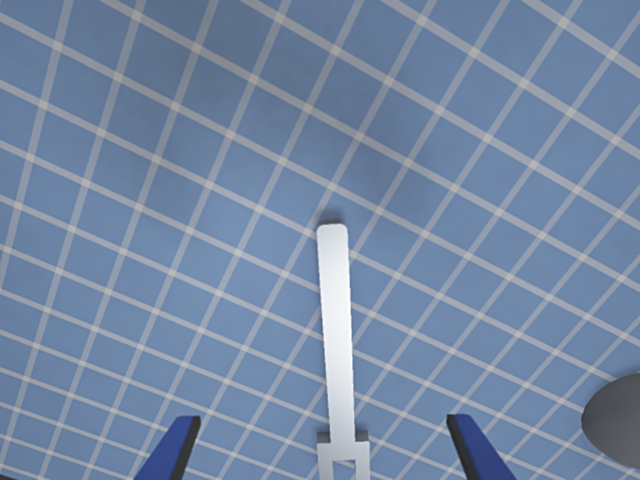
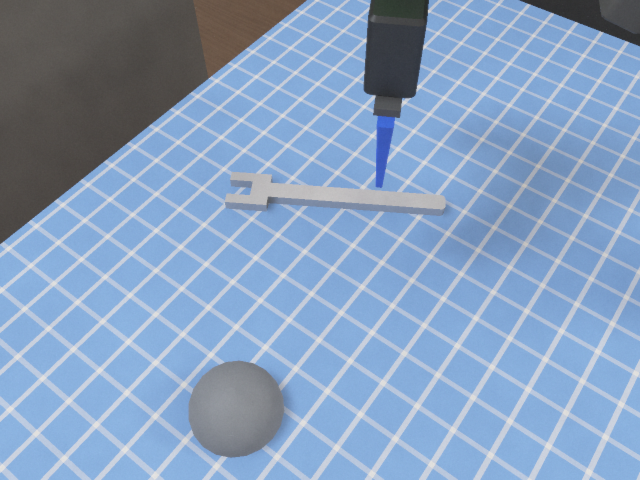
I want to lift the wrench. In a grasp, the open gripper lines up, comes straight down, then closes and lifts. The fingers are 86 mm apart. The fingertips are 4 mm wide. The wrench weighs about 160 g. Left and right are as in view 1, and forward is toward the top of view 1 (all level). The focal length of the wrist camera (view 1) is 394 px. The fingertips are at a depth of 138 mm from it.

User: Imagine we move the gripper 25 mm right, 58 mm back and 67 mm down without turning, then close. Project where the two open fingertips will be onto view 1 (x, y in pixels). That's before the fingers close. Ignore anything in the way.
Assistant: (290, 404) and (443, 403)

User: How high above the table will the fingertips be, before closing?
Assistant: 4 mm

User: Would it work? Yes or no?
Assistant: Yes

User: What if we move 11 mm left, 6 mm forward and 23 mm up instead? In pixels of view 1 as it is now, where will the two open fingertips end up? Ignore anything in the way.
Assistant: (138, 465) and (433, 464)

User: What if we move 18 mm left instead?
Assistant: (150, 419) and (394, 417)

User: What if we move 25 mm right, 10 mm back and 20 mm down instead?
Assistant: (278, 399) and (488, 397)

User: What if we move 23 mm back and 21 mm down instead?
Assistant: (222, 422) and (425, 421)

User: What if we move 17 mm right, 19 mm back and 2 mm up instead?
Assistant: (252, 463) and (487, 461)

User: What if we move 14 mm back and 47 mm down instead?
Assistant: (232, 363) and (412, 361)

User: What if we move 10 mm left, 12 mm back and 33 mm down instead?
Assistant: (201, 381) and (396, 380)

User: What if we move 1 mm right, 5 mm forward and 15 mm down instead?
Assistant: (213, 379) and (438, 377)
